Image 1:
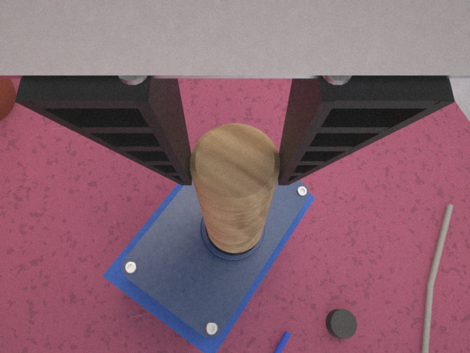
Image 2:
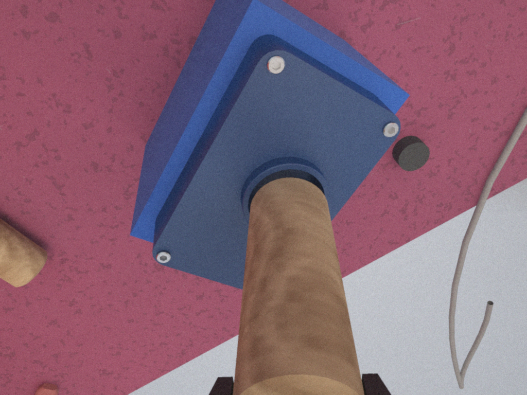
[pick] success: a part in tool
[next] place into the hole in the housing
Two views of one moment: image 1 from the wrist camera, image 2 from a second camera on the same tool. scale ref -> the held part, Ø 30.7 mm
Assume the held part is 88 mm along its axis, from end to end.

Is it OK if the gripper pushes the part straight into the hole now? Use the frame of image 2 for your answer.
Not yet. Swing the part's tail end 9° right and 5° farther from the camera, pivoting on its tip. Then guide it straight in.
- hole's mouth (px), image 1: (233, 227)
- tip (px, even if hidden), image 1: (235, 225)
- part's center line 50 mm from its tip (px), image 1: (235, 196)
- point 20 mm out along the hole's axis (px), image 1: (240, 219)
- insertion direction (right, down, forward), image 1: [-0.17, 0.31, 0.93]
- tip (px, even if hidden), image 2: (289, 208)
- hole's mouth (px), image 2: (286, 203)
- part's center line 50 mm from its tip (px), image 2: (293, 301)
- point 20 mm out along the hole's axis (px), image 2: (297, 234)
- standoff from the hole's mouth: 4.1 mm
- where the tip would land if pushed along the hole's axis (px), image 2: (287, 203)
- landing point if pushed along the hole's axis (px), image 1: (233, 227)
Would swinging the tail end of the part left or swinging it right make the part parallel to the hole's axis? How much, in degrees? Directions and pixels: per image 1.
right, 10°
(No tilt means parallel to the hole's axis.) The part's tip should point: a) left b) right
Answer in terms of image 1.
a
